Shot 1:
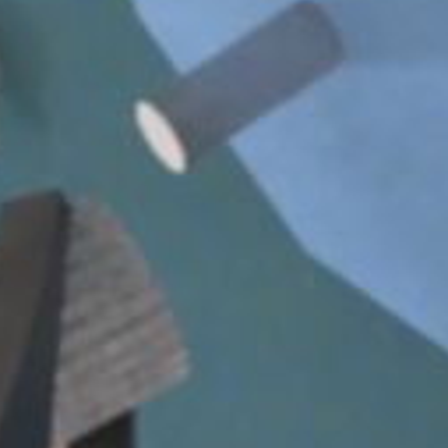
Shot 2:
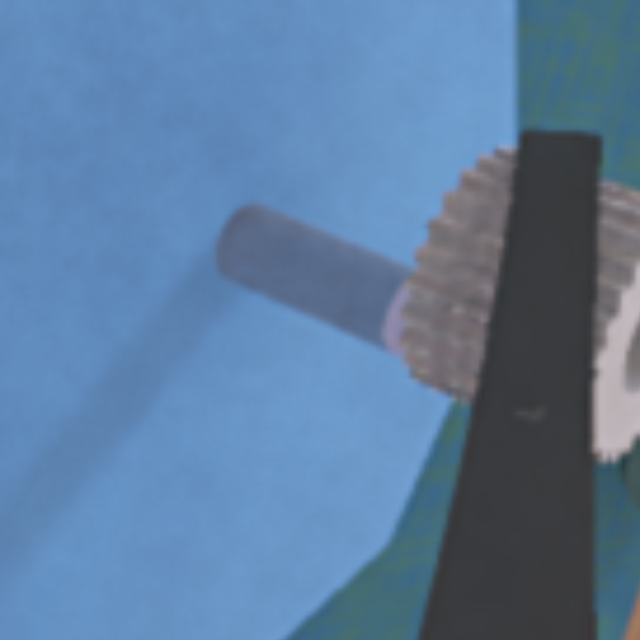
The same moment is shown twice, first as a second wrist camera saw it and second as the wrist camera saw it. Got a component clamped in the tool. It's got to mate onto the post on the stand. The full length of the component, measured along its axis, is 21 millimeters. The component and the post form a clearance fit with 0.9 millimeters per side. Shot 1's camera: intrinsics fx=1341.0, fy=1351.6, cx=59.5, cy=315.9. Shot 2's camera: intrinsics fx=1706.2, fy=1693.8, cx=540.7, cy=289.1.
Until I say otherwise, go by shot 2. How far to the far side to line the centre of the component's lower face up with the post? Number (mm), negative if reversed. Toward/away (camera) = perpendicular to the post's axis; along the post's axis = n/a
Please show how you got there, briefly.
Shot 2: leading end at (470, 266), post at (412, 314)
Shot 1: leading end at (135, 287), post at (160, 137)
Let g be the gap along the axis, d the offset away from shot 2's camera, and s the offset downward in shot 2
s ≈ -7.0 mm
In shot 2 it looks 3.3 mm out along the axis: 0.85 g + 0.52 d + 0.01 s = 3.3
In shot 1 it looks 13.9 mm across the axis (down is positive): -0.98 d - 0.2 s = 13.9
Solving: g = 11.8 mm, d = -12.8 mm
So: 12.8
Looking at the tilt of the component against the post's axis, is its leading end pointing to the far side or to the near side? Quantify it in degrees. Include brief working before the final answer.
Leading end at (470, 266)
10 mm back along its center line: (556, 300)
If it were straight, that would be at (552, 300)
The difference has a component of 4.8 px to the far side
At about 4.69 px/mm, that's 4.8 / 4.69 = 1.0 mm
Its rear end leans asin(1.0 / 10) = 6° that way, so its leading end points to the near side
So: Near side, 6°
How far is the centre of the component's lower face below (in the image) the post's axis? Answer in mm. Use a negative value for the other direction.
-7.0
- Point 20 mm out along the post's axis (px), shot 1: (26, 225)
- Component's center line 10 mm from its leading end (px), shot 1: (65, 325)
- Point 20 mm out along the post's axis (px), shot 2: (562, 379)
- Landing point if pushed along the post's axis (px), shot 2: (378, 229)
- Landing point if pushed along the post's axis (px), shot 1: (210, 236)
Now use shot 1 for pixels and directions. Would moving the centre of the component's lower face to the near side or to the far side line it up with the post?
Near side
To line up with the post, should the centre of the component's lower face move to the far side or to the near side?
Near side
